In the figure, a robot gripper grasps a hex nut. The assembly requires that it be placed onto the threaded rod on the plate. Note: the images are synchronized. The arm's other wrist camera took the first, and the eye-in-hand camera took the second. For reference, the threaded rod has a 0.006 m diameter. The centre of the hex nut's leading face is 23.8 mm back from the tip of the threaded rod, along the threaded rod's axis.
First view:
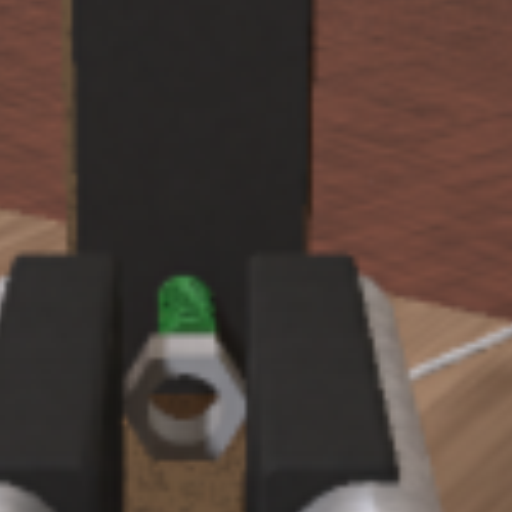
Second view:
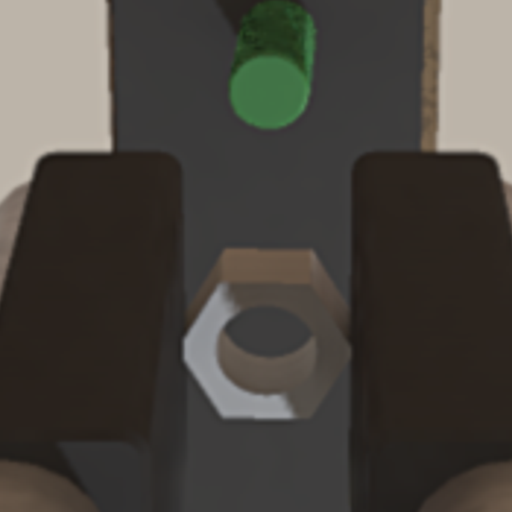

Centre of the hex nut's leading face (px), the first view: (183, 385)
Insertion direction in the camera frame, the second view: [0.05, -0.40, 0.91]
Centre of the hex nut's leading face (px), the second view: (269, 314)
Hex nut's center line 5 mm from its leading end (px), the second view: (266, 350)
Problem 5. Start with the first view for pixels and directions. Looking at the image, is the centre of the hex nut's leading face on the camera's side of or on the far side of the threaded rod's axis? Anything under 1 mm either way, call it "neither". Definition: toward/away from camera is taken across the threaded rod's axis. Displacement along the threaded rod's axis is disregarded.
Camera's side
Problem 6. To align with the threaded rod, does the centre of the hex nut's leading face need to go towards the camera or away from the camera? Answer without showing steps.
Away
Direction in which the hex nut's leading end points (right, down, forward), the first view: [-0.03, -0.35, 0.94]
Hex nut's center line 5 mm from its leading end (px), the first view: (184, 408)
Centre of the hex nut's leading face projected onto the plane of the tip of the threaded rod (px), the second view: (287, 173)
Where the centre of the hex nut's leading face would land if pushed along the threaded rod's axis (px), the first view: (175, 287)
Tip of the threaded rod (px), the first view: (189, 347)
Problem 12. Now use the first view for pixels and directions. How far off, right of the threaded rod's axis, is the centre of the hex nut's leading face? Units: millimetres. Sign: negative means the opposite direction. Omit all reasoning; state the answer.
-0.9
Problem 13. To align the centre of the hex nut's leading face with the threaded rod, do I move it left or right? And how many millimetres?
Right, 0.9 mm
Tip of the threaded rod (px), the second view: (268, 91)
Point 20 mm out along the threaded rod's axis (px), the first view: (197, 433)
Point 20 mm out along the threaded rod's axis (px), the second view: (250, 199)
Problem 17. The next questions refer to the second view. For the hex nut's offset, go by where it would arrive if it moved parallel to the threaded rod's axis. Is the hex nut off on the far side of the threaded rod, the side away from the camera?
Yes
